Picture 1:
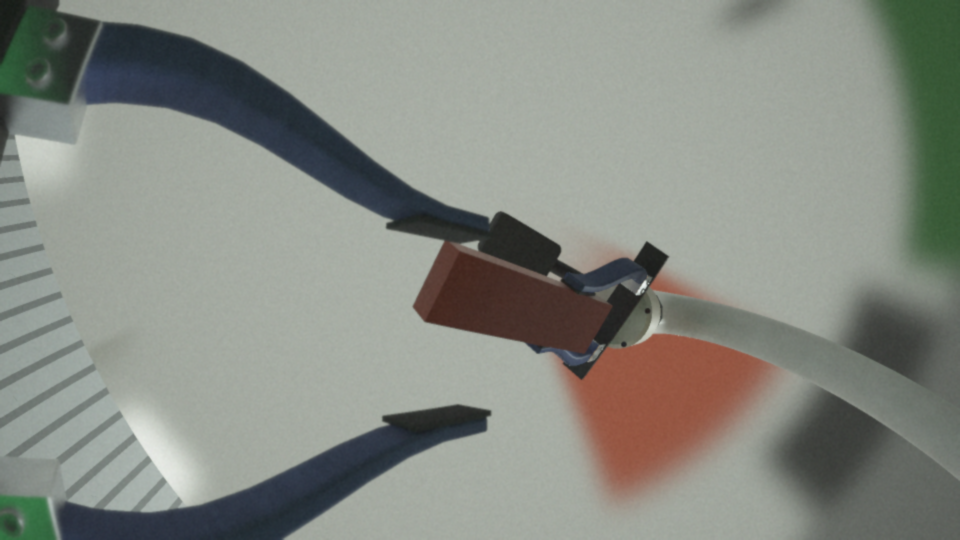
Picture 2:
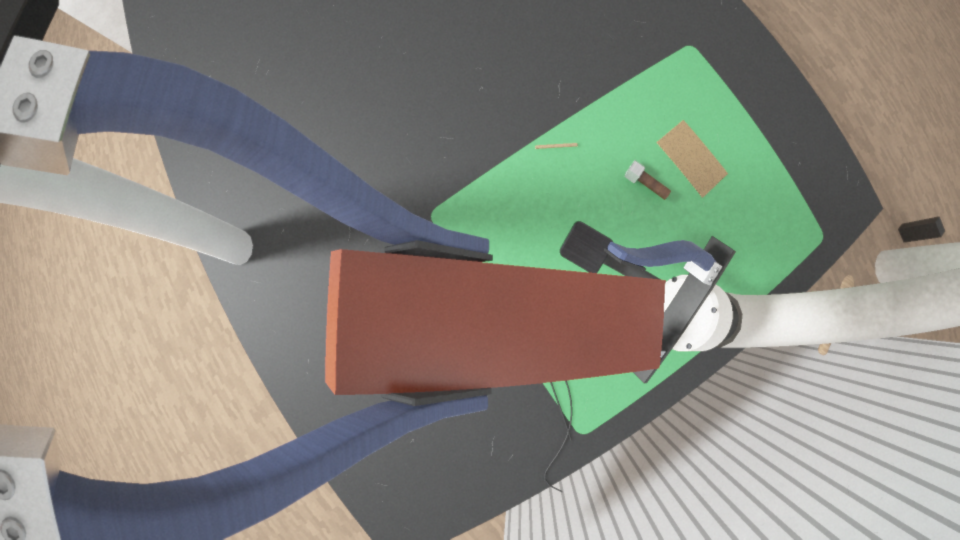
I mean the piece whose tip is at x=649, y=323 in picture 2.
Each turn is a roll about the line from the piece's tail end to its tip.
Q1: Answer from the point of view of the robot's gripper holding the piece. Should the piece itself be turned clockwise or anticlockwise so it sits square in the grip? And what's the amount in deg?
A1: 6° anticlockwise

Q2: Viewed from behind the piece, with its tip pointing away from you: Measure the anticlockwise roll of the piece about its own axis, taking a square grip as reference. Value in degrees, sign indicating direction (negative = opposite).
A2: -6

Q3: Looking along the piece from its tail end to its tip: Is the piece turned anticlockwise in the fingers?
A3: no
